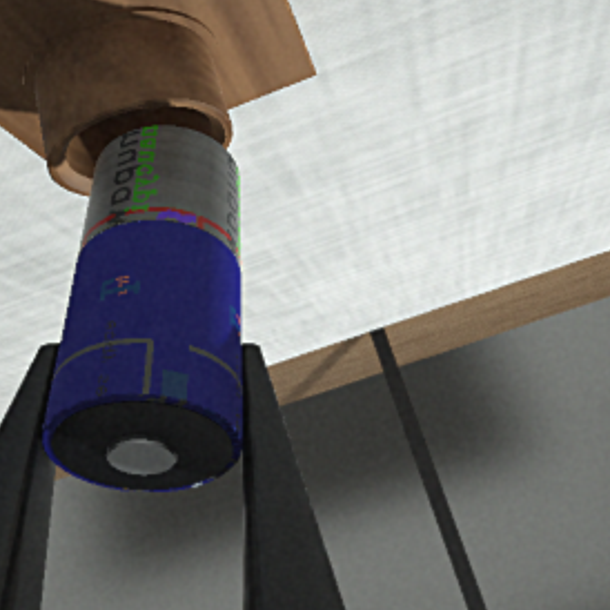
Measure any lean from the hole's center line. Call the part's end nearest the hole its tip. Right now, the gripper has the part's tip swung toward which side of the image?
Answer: Right
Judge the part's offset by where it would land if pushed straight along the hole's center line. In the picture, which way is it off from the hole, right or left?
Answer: right
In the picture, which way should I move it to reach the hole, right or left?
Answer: left
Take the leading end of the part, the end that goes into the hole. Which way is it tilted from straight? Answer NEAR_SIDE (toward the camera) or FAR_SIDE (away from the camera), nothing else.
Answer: FAR_SIDE
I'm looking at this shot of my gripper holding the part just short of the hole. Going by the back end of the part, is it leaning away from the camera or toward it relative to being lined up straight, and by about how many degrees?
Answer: Toward the camera, 20.5°
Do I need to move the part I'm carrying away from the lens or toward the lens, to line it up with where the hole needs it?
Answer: I need to move it away from the lens.
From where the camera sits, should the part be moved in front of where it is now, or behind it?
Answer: behind
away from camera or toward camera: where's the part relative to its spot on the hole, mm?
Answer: toward camera, 4.0 mm
